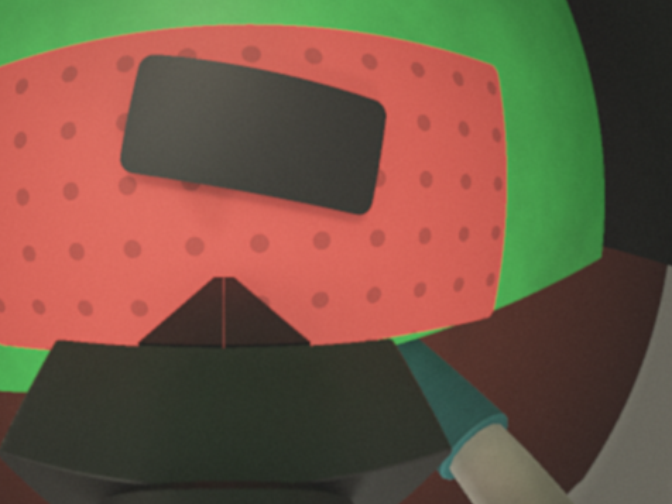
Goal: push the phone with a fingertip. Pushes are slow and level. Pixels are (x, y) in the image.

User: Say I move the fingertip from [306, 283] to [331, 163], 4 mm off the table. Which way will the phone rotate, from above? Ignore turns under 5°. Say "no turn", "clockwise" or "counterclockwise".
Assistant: counterclockwise
